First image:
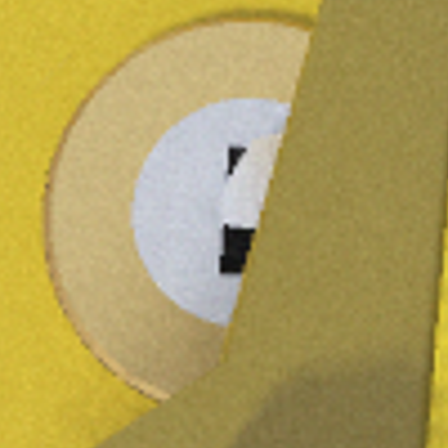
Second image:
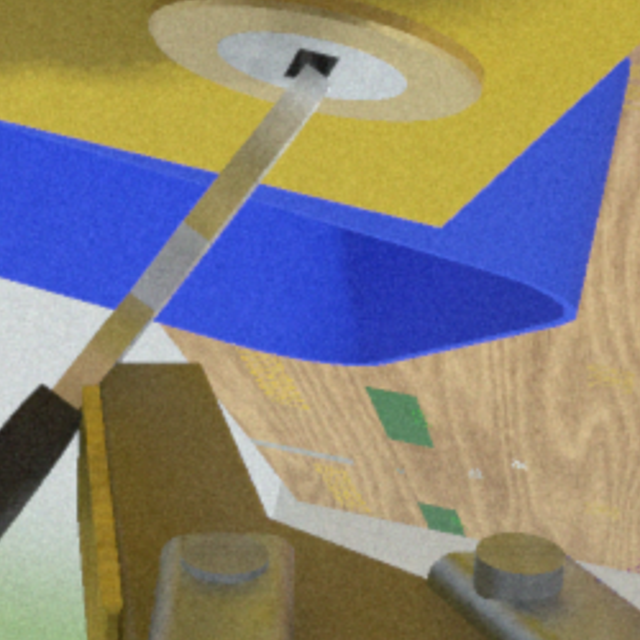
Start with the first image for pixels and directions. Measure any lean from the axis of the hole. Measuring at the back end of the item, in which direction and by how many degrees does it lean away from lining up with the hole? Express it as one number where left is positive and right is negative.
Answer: -24°
